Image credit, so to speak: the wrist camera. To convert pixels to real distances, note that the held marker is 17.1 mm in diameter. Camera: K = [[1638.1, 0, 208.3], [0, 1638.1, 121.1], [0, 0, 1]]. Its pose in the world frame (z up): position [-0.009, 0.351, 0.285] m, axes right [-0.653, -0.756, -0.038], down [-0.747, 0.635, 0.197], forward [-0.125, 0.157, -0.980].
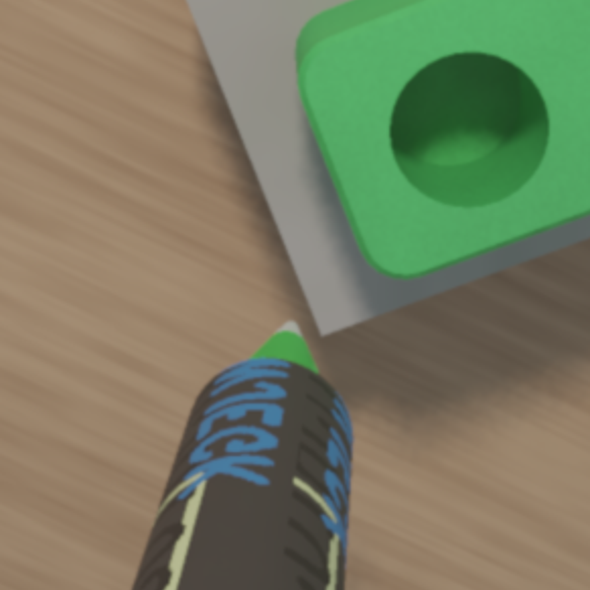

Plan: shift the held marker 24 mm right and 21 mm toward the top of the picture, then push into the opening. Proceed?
No. Tilt the held marker's rear end 4° right, pivoting on its leading end. Then make that move, and slide it straight in.

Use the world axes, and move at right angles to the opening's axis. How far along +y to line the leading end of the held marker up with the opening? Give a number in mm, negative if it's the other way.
-32

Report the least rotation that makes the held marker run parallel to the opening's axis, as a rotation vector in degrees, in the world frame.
[3, -3, 0]

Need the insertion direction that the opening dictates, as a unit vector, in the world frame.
[0.00, 0.00, -1.00]
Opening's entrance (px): [469, 130]
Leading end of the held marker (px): [290, 327]
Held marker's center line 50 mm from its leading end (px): [259, 491]
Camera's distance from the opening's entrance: 22.3 cm
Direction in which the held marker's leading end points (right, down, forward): [0.11, -0.19, 0.98]
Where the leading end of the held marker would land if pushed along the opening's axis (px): [289, 275]
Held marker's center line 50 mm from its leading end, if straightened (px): [296, 497]
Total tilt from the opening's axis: 4°
